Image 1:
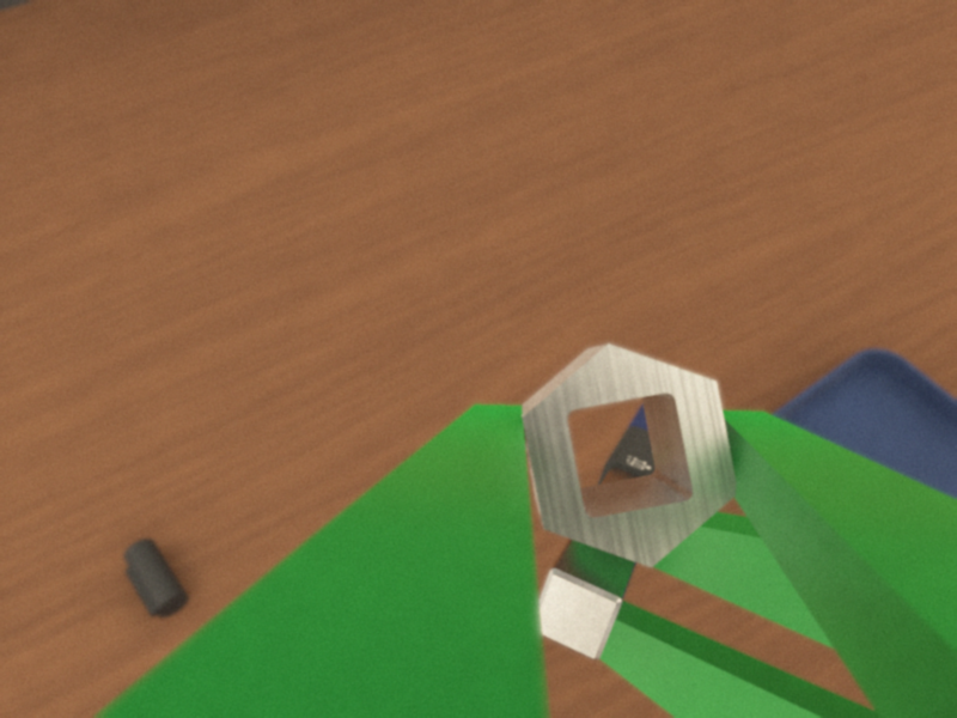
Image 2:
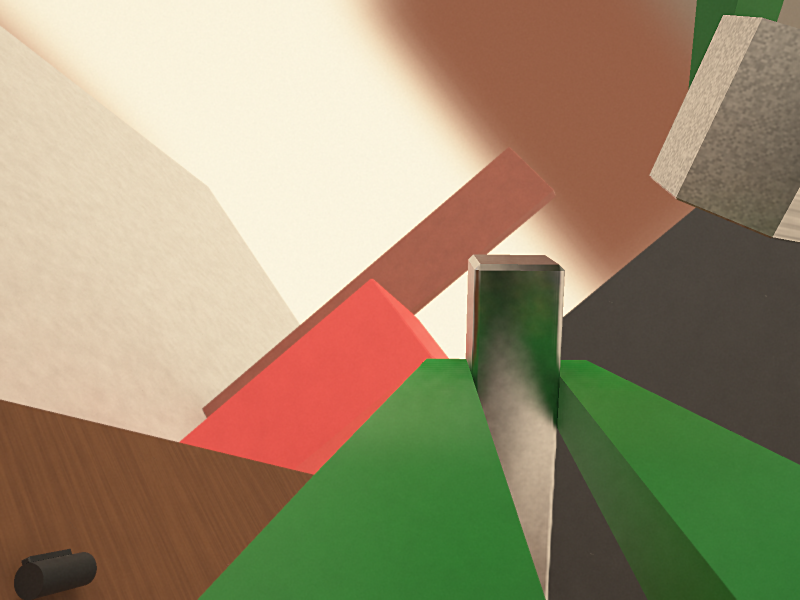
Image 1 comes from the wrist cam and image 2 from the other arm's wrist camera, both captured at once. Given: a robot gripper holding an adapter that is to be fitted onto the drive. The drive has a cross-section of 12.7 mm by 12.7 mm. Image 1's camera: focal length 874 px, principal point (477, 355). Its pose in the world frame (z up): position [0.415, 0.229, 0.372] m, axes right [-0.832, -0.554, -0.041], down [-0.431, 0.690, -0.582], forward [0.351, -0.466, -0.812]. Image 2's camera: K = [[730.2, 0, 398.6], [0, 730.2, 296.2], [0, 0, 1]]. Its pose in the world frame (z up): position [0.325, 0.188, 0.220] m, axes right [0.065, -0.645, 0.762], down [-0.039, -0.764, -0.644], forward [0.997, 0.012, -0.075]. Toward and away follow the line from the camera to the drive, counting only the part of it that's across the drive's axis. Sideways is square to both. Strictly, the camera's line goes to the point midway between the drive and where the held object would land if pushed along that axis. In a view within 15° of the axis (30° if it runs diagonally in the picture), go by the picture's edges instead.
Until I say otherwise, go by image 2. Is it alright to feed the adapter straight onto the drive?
Not yet. Swing the adapter's tail end 20 degrees left and 7 degrees farther from the camera, pivoting on its leading end. Turn it 31 degrees clockwise, as seen from its tail end. Move the adapter 31 mm left and 14 mm closer to the camera. Then slide it straight on.
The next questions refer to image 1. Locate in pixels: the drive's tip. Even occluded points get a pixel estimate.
(573, 616)
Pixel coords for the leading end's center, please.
(604, 438)
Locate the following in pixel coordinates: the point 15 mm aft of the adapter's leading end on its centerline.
(618, 447)
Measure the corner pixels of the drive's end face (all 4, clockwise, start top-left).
(553, 574), (616, 603), (594, 658), (532, 629)
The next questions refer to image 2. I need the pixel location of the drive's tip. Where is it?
(514, 259)
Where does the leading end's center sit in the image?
(732, 211)
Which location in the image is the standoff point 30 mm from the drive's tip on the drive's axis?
(522, 46)
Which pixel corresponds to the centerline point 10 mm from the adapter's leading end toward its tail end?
(765, 148)
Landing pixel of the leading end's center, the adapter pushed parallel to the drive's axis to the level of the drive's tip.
(728, 257)
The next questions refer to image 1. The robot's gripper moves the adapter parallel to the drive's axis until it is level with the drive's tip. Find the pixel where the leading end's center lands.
(613, 425)
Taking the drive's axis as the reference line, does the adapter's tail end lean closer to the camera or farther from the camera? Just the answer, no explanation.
Closer
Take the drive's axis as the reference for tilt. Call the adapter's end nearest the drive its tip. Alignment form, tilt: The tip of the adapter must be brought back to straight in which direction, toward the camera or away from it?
The tip must be brought back 19° toward the camera.
